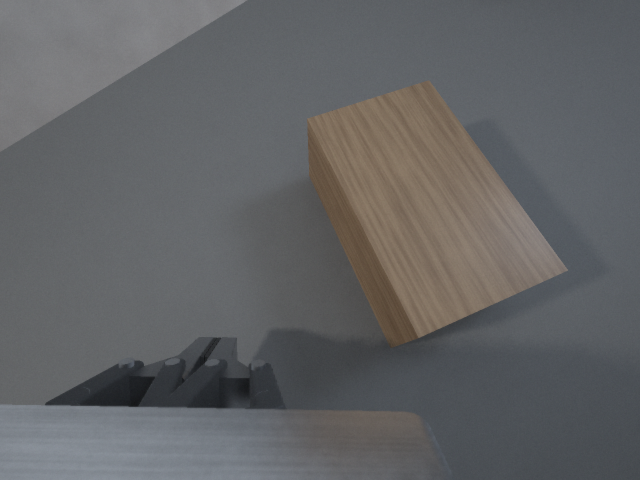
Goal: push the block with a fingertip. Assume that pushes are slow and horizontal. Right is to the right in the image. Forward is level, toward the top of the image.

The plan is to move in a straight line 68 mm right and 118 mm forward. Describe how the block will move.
It slides, and turns clockwise by about 25° (seen from above).

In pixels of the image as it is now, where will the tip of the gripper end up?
(367, 133)

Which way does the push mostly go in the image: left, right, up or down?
up

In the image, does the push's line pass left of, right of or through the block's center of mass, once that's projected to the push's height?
Left of it
